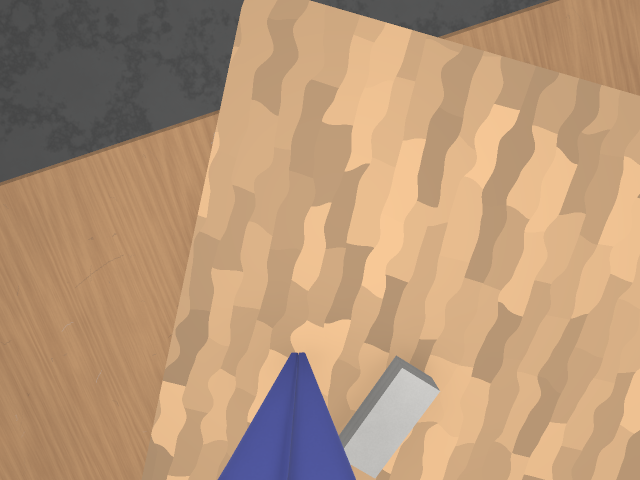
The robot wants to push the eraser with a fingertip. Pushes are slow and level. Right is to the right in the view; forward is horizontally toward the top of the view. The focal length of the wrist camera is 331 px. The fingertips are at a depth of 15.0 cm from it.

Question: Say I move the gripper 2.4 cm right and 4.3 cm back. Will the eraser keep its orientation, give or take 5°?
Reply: No.

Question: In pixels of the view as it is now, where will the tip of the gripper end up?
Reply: (350, 447)

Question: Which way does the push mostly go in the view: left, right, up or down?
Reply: down

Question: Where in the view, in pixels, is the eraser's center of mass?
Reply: (385, 416)

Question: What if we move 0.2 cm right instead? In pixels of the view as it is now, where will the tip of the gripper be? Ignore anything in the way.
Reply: (302, 362)
